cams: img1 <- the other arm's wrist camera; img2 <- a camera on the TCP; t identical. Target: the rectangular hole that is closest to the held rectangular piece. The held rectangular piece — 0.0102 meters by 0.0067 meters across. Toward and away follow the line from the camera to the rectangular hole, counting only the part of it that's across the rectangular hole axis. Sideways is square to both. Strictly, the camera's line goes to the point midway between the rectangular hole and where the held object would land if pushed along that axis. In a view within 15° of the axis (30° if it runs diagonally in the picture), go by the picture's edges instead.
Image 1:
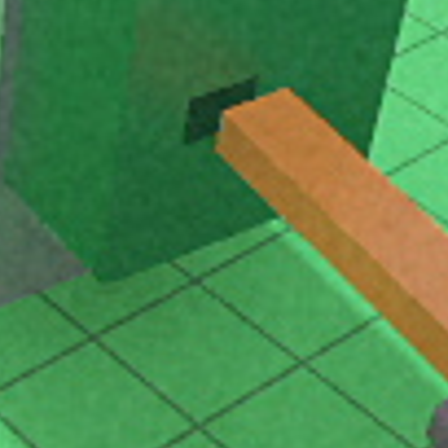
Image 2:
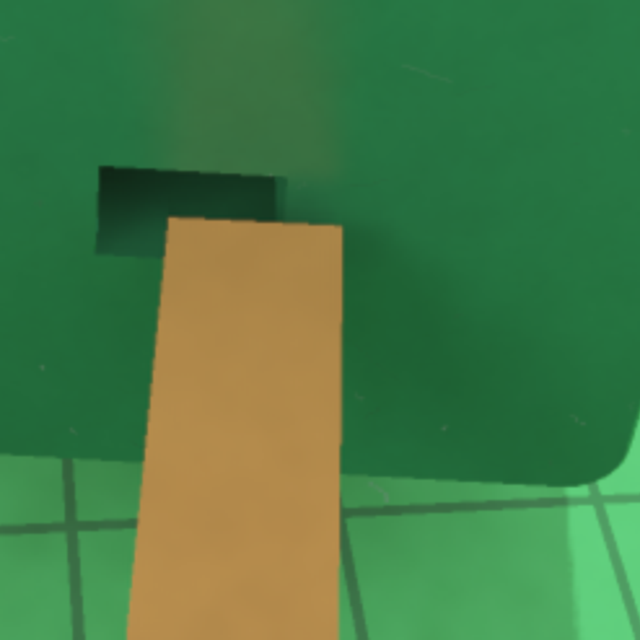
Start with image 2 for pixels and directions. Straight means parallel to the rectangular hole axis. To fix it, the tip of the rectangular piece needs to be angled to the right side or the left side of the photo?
It needs to be angled to the left side.
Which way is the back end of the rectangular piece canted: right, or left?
It's canted left.
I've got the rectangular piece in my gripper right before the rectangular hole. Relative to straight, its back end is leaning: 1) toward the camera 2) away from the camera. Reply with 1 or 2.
2
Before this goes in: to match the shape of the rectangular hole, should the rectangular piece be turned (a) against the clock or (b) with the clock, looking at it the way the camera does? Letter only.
b
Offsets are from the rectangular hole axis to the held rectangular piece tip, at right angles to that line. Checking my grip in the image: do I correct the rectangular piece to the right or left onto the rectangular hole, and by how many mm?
Left, 4 mm
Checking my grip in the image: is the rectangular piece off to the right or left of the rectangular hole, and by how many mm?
Right, 4 mm
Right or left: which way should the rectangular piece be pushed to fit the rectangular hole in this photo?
It should be pushed to the left.
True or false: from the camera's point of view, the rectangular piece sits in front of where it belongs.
False
